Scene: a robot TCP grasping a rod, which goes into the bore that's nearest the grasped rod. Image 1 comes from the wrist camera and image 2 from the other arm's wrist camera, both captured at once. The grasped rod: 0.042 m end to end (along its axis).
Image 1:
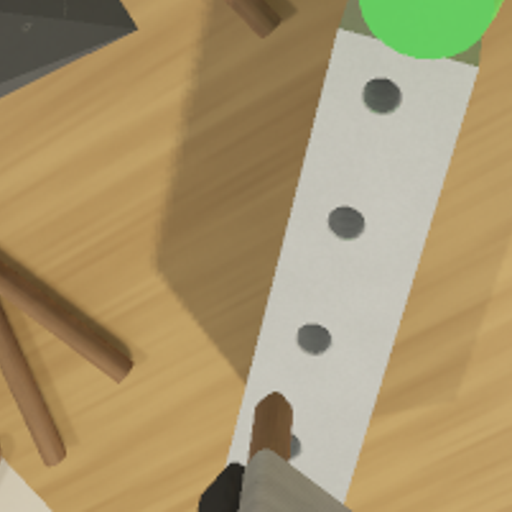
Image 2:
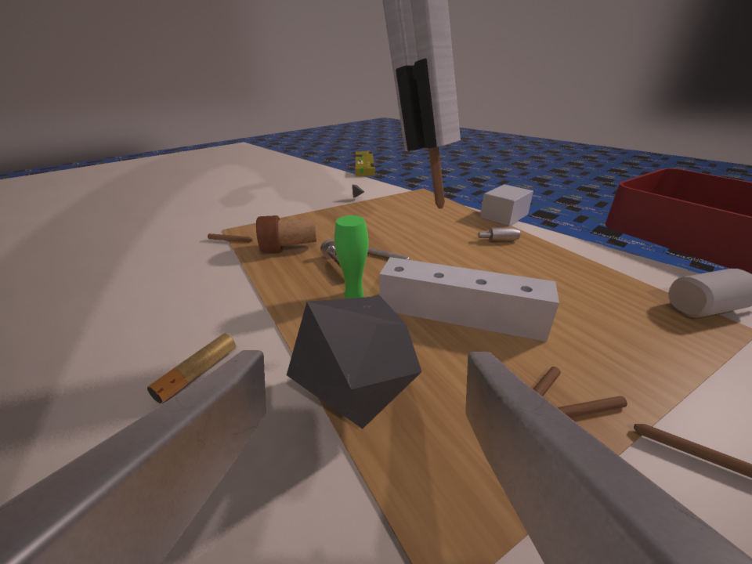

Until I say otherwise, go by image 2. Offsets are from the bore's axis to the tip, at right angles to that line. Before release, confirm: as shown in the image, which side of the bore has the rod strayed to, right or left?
Left
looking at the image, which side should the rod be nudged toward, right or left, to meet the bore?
right
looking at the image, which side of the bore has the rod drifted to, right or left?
left
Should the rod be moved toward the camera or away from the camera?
away from the camera
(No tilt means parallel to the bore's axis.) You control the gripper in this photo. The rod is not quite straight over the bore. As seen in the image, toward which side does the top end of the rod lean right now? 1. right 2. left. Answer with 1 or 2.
2
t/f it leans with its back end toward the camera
false
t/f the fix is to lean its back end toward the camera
true
